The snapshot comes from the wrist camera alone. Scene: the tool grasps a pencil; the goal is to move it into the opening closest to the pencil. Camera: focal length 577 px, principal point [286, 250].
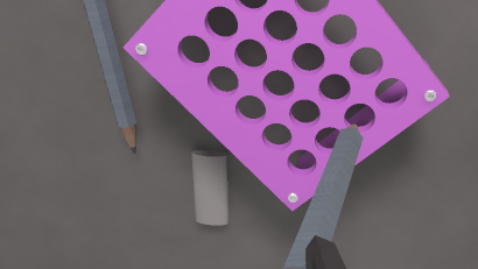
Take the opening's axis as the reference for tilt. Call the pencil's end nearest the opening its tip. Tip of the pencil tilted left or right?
Right

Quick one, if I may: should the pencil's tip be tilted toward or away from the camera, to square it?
Toward

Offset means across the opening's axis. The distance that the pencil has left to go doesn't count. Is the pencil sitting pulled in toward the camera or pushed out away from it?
Pulled in toward the camera, 4.2 mm.

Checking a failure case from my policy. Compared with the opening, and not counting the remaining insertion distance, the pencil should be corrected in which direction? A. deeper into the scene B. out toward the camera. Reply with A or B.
A

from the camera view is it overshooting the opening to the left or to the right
to the left

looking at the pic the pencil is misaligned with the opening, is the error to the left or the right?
to the left

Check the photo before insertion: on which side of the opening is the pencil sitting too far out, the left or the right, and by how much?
The left, 1.8 mm
